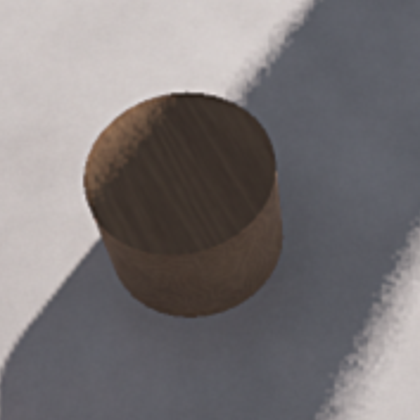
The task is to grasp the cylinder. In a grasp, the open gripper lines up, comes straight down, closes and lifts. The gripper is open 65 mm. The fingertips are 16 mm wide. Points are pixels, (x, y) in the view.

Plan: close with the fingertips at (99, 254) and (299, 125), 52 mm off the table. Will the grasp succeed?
No
